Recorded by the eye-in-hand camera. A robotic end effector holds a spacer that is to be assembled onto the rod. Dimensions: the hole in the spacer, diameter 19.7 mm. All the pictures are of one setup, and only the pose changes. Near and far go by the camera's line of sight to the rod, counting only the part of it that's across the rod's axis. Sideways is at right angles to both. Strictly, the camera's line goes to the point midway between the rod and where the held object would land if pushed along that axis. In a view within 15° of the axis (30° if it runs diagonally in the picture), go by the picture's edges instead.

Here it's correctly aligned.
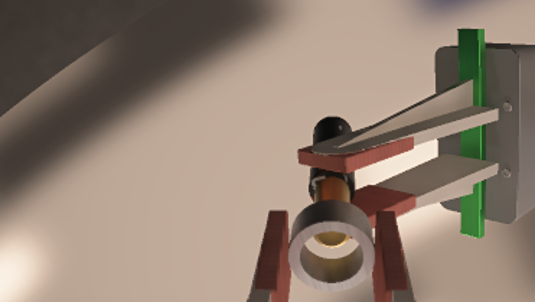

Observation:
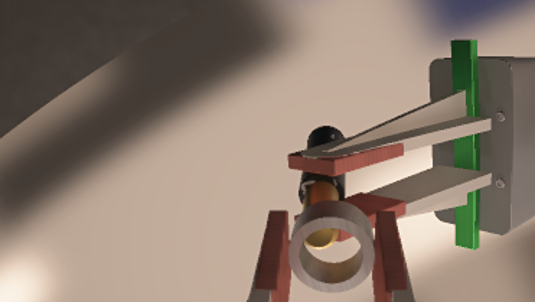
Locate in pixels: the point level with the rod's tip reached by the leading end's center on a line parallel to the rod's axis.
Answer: [332, 235]
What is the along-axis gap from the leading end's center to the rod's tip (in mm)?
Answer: 1.0 mm

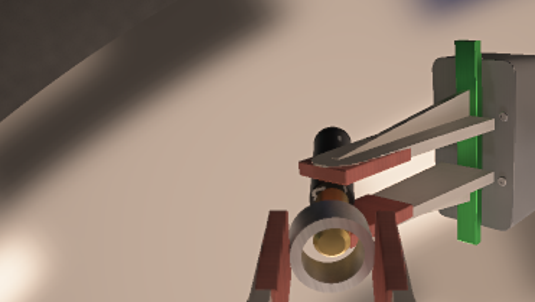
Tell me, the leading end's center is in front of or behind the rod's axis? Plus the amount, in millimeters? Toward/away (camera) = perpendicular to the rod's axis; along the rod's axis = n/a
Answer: In front, 6.0 mm
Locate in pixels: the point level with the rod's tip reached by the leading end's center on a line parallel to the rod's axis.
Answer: [329, 229]
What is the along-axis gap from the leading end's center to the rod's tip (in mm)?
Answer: 4.1 mm

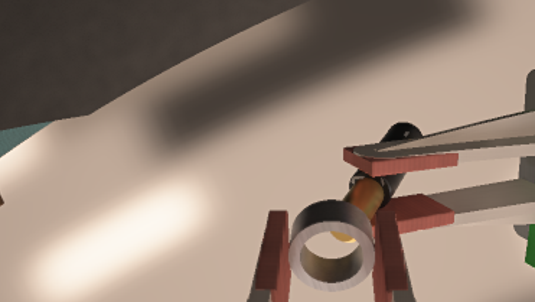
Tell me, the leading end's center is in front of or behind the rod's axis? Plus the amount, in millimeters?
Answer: In front, 4.8 mm
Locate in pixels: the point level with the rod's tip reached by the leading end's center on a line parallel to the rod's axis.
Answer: [343, 217]
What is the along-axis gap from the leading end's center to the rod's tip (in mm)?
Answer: 11.1 mm
